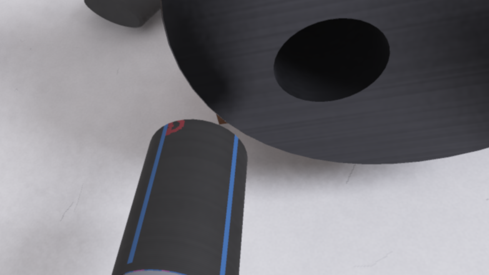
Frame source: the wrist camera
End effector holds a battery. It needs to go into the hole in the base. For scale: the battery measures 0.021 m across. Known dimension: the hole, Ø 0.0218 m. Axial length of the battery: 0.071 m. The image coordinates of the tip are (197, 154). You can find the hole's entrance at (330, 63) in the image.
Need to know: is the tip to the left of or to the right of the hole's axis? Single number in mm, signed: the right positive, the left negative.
-29
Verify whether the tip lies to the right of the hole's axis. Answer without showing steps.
No
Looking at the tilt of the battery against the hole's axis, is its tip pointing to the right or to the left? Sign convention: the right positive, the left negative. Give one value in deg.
6.8
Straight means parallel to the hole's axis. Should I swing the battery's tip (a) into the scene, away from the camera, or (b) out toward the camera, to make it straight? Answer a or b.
b
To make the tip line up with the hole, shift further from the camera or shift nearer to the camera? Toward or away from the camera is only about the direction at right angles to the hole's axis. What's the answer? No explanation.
Nearer
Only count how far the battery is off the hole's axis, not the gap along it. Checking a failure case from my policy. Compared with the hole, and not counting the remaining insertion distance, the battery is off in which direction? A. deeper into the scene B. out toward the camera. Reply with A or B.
A
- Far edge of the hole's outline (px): (329, 101)
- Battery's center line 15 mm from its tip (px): (187, 212)
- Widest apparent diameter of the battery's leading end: 99 px
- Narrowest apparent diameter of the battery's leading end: 67 px
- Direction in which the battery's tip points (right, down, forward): [0.17, -0.64, 0.75]
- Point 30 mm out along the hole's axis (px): (370, 198)
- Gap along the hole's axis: 8 mm
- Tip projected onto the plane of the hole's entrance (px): (197, 125)
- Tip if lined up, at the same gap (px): (339, 92)
